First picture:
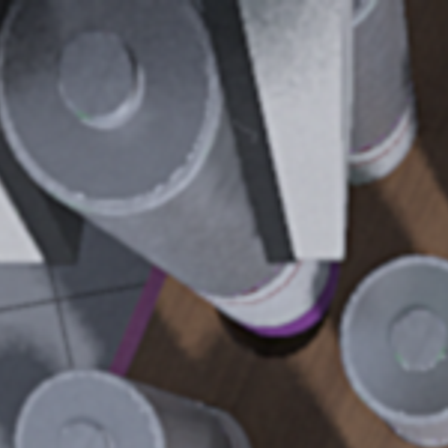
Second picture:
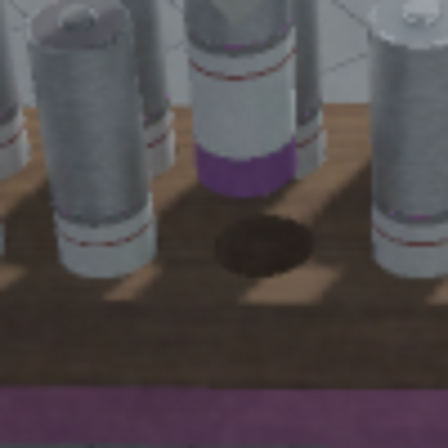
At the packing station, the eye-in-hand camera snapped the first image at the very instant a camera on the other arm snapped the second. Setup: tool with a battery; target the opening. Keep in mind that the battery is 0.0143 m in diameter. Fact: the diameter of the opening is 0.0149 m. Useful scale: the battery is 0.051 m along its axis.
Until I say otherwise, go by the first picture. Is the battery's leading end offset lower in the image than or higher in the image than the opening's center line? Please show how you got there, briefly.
Tip at (276, 268), opening at (272, 296)
Gap along the axis ≈ 11.6 mm
Pushed straight in, it lands at (294, 289)
Its miss has a component of 5.9 px toward the top of the picture
Scale that way ≈ 8.58 px/mm
Offset = 5.9 / 8.58 = 0.7 mm
So: higher
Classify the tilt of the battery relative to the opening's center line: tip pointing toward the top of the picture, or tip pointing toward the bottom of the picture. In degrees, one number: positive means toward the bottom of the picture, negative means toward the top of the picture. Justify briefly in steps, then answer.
Tip at (276, 268)
50 mm back along its center line: (104, 83)
If it were straight, that would be at (117, 73)
The difference has a component of 9.9 px toward the bottom of the picture
At about 18.72 px/mm, that's 9.9 / 18.72 = 0.5 mm
Its back end leans asin(0.5 / 50) = 1° that way, so its tip points toward the top of the picture
So: -1
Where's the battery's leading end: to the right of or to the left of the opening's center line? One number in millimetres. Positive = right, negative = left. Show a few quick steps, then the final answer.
Tip at (276, 268), opening at (272, 296)
Gap along the axis ≈ 11.6 mm
Pushed straight in, it lands at (294, 289)
Its miss has a component of 22.5 px right
Scale that way ≈ 7.87 px/mm
Offset = 22.5 / 7.87 = 2.9 mm
So: +2.9
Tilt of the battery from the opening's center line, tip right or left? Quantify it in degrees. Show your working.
Tip at (276, 268)
50 mm back along its center line: (104, 83)
If it were straight, that would be at (117, 73)
The difference has a component of 13.6 px left
At about 16.18 px/mm, that's 13.6 / 16.18 = 0.8 mm
Its back end leans asin(0.8 / 50) = 1° that way, so its tip points right
So: 1 degree right
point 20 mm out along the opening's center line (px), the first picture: (234, 256)
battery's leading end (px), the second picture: (246, 168)
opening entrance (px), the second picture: (263, 246)
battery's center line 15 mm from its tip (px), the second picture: (241, 75)
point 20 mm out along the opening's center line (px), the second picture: (255, 126)
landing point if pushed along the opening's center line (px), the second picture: (251, 236)
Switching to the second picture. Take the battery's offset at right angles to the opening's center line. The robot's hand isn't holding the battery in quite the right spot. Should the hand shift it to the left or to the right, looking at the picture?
It should shift it to the right.
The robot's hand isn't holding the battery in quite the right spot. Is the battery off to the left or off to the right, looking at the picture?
It's off to the left.
